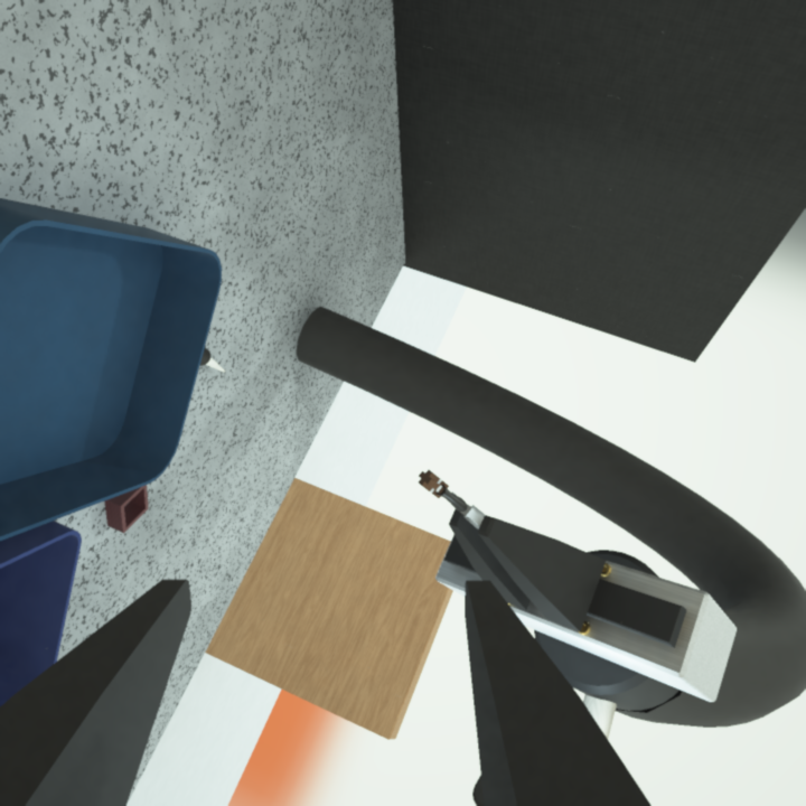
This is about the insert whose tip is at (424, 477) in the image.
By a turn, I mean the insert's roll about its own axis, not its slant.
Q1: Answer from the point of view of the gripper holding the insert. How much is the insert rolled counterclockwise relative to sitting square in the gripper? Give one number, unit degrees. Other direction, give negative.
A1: 19
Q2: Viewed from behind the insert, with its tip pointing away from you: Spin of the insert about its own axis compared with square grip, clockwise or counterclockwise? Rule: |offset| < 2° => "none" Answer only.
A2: Counterclockwise
